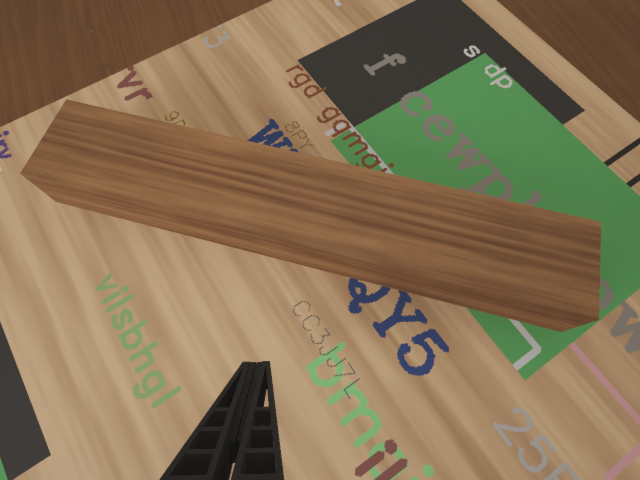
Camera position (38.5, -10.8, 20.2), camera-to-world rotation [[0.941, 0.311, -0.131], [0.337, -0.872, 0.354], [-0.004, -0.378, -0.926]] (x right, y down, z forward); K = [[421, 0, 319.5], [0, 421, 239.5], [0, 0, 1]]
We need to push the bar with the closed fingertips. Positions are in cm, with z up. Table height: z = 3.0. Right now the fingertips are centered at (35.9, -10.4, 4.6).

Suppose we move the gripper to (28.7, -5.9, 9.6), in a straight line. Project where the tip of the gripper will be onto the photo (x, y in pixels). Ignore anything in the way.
(73, 129)

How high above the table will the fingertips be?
6.6 cm

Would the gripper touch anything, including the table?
No
